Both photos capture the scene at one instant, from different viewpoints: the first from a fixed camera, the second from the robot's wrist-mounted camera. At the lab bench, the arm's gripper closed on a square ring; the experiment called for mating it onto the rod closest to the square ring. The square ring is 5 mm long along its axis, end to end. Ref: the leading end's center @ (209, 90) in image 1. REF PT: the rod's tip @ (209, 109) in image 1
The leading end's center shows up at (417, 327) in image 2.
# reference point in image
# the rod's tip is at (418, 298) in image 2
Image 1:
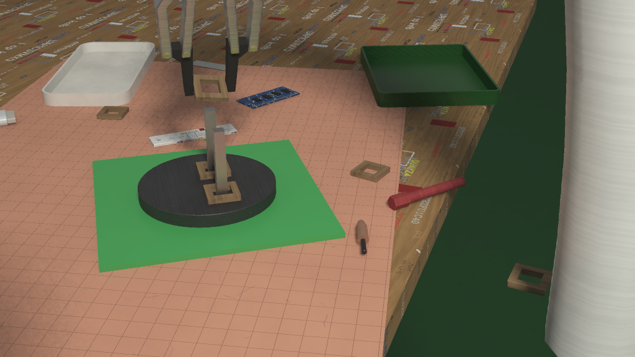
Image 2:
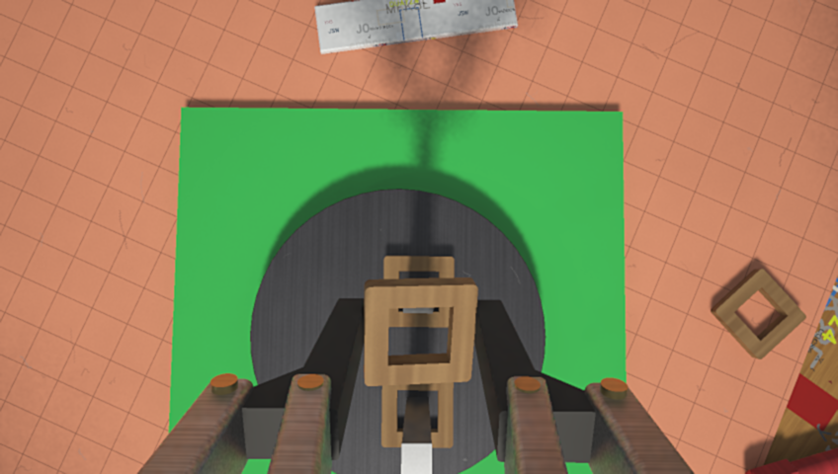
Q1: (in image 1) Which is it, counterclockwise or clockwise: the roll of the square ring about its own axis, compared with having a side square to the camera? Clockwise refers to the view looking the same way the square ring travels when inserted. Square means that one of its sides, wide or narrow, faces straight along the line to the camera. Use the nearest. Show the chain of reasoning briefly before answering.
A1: Across its leading end, its midline runs from (192, 89) to (225, 91)
Square to the camera, that would run from (193, 87) to (225, 93)
So it's rolled about 15° counterclockwise
Answer: counterclockwise
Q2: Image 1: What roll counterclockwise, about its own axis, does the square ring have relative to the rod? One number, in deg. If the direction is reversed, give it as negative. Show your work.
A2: Across its leading end, its midline runs from (192, 89) to (225, 91)
Matched to the rod, that would run from (192, 89) to (225, 91)
So it's rolled about 0°
Answer: 0
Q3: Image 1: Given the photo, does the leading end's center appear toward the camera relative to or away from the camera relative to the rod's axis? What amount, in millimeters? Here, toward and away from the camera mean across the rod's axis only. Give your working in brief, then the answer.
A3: Leading end at (209, 90), rod at (209, 109)
Gap along the axis ≈ 19.1 mm
Pushed straight on, it lands at (210, 112)
Its miss has a component of 2.8 px toward the camera
Scale that way ≈ 0.44 px/mm
Offset = 2.8 / 0.44 = 6.4 mm
Answer: 6.4 mm toward
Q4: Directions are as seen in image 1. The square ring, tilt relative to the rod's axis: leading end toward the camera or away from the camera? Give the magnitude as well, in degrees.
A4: 22° away
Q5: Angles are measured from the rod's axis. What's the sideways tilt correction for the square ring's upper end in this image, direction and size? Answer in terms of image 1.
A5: Left, 11°
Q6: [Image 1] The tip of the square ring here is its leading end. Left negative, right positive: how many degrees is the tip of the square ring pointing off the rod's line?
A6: -11°
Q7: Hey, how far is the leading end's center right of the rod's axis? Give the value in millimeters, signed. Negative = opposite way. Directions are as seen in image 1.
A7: 0.8
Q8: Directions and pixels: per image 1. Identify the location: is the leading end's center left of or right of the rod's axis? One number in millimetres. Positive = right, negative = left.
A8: 0.8
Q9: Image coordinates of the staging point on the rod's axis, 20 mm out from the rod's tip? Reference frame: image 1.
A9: (208, 86)
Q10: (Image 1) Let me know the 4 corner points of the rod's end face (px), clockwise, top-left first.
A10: (203, 108), (213, 107), (215, 110), (205, 111)
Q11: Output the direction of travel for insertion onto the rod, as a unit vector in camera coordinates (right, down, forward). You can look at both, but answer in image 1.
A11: [0.00, 0.89, 0.45]
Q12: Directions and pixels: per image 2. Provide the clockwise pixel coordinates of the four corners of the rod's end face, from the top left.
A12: (403, 283), (433, 283), (433, 313), (403, 313)
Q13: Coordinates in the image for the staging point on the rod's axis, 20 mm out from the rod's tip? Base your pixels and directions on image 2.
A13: (418, 302)
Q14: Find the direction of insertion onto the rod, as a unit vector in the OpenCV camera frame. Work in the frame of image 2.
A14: [0.00, 0.06, 1.00]
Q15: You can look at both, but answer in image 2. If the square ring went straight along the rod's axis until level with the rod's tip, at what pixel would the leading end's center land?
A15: (418, 320)
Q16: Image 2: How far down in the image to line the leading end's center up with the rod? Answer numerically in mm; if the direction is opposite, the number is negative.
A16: -6.4
